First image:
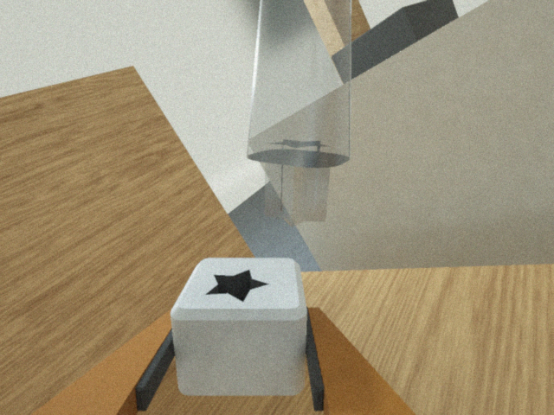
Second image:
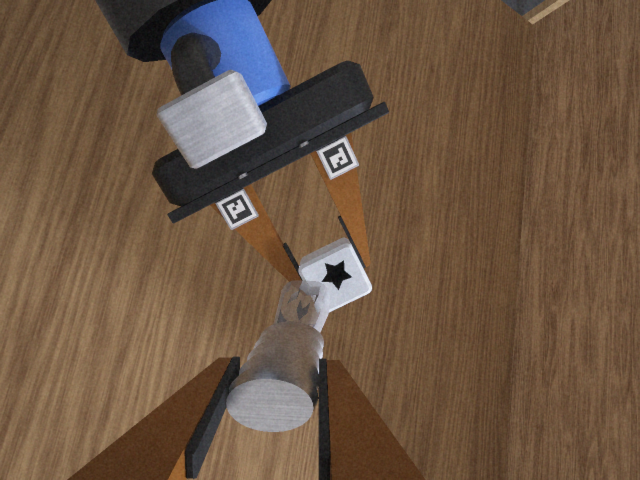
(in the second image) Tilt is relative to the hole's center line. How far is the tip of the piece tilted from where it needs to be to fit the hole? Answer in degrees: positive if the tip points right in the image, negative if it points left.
+3.0°
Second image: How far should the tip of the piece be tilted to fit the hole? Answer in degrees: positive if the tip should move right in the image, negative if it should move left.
-3.0°
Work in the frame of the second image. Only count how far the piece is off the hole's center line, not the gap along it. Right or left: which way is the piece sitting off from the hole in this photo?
left
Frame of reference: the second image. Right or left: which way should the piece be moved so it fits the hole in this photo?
right
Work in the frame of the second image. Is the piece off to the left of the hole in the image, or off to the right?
It's off to the left.
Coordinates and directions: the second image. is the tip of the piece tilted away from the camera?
yes
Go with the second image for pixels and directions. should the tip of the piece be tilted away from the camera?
no
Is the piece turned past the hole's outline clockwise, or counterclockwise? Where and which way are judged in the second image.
clockwise
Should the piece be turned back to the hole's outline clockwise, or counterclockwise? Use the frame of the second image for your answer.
counterclockwise
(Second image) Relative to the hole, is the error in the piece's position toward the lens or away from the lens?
Away from the lens
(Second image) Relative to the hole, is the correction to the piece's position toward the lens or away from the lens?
Toward the lens
